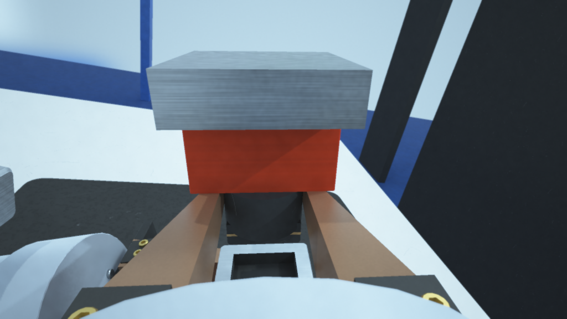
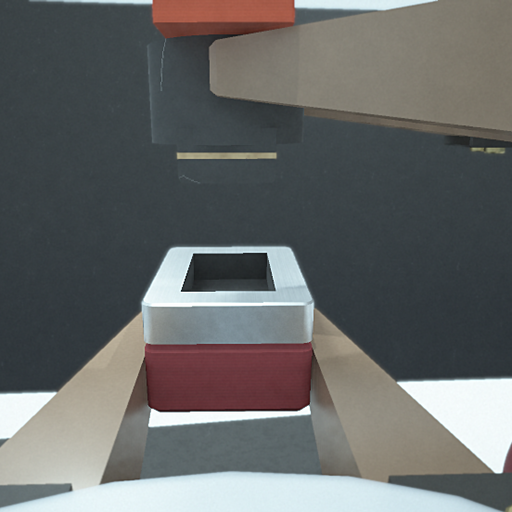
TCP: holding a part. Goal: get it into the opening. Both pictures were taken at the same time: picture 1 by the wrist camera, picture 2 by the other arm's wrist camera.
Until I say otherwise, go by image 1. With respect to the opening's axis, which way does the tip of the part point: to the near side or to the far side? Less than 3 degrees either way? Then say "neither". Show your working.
If it were straight, the part would be seen about 52° from end-on
It's seen about 52° from end-on
Its tail end leans 52 - 52 = 0°
Final answer: neither
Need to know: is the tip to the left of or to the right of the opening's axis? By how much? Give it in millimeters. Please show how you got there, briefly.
Tip at [264, 230], opening at [264, 267]
Gap along the axis ≈ 21.2 mm
Pushed straight in, it lands at [264, 267]
Its miss has a component of 0.0 px left
Scale that way ≈ 2.15 px/mm
Offset = 0.0 / 2.15 = 0.0 mm
Final answer: 0.0 mm
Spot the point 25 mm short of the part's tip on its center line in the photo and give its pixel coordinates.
[263, 179]
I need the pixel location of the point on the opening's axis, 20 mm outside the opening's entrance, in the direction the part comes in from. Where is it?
[264, 232]
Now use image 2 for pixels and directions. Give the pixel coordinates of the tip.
[228, 175]
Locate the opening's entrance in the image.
[229, 269]
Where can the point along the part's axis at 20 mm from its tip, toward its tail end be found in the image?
[227, 76]
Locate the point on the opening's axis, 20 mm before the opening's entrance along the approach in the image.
[228, 181]
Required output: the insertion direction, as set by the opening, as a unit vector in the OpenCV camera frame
[0.00, 0.96, 0.28]
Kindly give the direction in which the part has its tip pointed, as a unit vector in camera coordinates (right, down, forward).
[0.00, 0.96, 0.28]
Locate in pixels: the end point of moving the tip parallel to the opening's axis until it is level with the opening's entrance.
[229, 269]
